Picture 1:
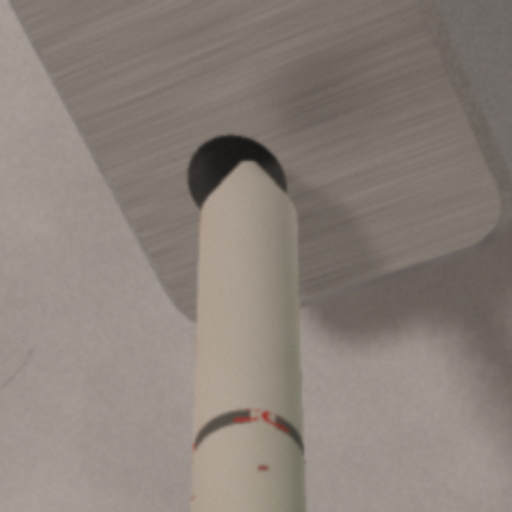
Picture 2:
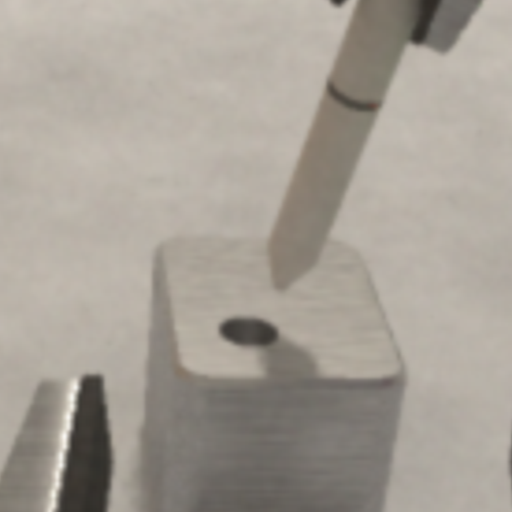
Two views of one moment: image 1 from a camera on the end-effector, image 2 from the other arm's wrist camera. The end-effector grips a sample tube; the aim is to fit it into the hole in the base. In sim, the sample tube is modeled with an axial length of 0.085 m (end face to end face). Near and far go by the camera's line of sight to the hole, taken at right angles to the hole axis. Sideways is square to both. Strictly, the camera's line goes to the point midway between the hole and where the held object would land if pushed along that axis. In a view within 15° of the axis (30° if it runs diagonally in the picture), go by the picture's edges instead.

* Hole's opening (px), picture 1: (236, 183)
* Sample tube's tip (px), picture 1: (248, 170)
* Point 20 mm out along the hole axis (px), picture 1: (184, 274)
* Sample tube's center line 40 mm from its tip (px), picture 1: (248, 438)
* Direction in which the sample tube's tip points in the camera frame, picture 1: [0.00, -0.71, 0.71]
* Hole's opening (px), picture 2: (248, 331)
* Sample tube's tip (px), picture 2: (279, 287)
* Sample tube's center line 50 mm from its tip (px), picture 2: (371, 49)
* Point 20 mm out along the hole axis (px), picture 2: (259, 229)
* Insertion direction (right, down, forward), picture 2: [-0.11, 0.83, 0.54]
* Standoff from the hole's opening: 7.3 mm
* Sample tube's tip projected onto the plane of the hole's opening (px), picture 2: (274, 323)
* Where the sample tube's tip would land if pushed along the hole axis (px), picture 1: (266, 139)
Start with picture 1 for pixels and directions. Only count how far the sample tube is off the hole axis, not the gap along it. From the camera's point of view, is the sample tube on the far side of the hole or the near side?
The near side
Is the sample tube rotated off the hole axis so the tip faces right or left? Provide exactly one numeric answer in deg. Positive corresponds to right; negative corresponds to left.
-16
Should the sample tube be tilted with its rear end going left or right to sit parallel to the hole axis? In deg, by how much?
Left, 16°
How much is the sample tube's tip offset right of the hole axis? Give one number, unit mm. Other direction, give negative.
+0.4
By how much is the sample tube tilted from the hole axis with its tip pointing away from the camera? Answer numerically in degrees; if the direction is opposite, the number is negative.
0
